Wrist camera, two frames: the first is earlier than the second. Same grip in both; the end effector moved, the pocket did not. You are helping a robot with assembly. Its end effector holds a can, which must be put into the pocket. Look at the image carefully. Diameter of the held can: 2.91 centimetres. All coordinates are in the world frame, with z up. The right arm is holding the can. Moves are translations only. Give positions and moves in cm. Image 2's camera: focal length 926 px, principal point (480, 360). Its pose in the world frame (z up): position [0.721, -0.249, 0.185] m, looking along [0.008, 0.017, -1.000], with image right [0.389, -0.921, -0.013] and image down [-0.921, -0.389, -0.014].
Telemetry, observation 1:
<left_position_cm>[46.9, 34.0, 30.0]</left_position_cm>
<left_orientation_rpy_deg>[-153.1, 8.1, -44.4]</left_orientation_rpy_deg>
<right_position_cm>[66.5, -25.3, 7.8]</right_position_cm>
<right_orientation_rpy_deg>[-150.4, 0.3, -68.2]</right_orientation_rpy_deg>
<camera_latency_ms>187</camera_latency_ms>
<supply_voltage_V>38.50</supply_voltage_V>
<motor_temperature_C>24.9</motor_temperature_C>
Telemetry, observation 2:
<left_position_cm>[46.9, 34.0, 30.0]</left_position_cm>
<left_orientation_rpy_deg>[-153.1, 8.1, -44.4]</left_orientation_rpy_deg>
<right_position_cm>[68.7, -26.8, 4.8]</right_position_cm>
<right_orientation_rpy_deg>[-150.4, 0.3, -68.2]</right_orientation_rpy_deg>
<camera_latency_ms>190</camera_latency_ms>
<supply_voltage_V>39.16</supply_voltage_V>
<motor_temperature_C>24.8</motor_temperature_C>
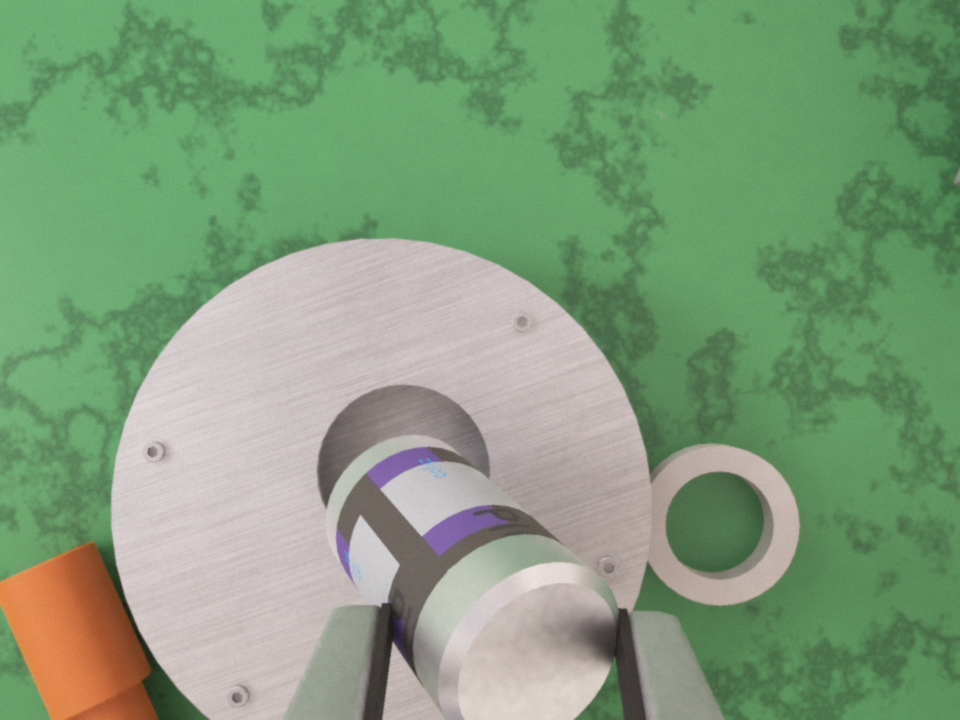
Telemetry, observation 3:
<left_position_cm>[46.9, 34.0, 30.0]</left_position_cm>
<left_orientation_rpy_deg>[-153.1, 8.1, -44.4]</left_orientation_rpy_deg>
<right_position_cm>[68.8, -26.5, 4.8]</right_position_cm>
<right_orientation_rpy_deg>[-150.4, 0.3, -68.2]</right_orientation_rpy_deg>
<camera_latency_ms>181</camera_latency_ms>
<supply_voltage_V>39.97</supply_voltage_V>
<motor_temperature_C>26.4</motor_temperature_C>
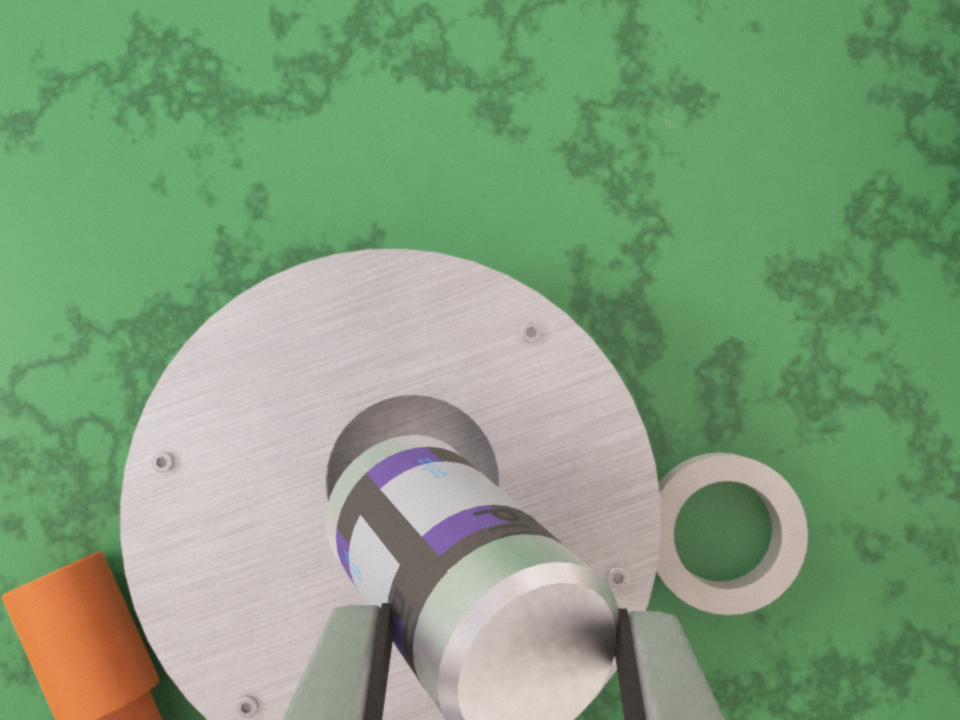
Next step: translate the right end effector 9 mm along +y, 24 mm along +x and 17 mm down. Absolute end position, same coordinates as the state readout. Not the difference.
[71.2, -25.6, 3.1]
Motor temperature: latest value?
26.4 C
